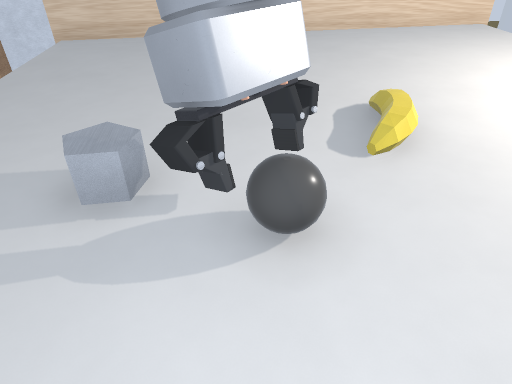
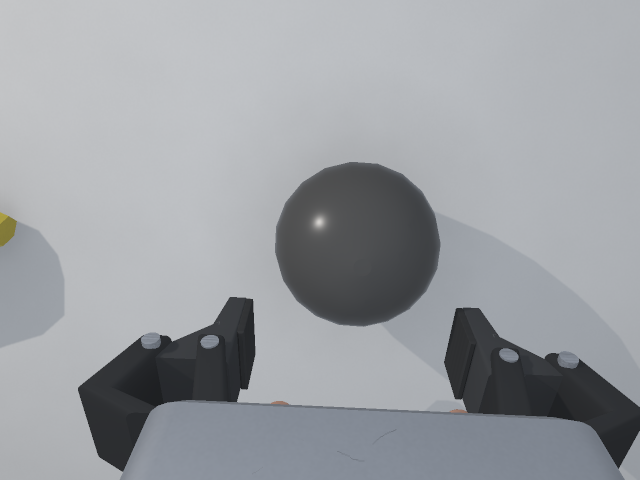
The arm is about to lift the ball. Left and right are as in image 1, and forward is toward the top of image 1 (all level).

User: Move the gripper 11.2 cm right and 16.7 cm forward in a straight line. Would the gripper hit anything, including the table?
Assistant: Yes.
